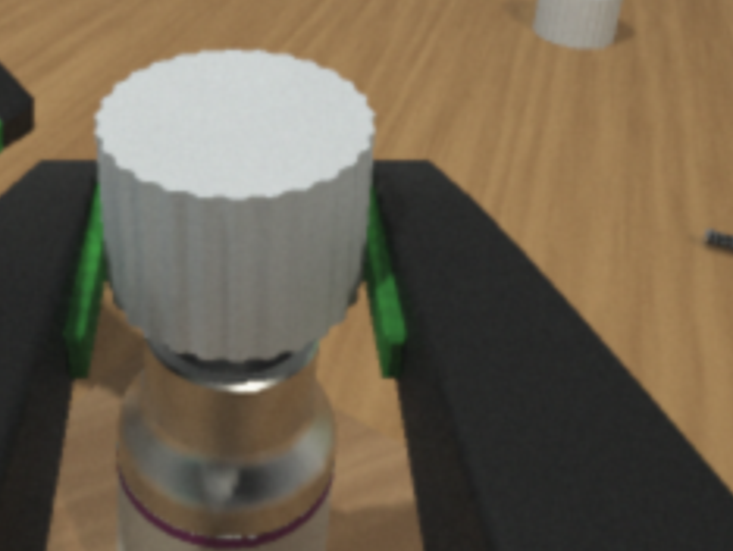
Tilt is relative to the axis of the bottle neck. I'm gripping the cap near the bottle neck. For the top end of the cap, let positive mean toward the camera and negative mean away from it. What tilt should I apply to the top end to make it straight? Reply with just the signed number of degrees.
-4
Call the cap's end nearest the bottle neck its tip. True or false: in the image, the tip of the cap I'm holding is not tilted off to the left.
True
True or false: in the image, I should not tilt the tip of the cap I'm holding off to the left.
False
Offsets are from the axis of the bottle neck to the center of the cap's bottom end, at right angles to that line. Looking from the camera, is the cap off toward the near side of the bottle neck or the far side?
Near side
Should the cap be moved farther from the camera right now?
Yes
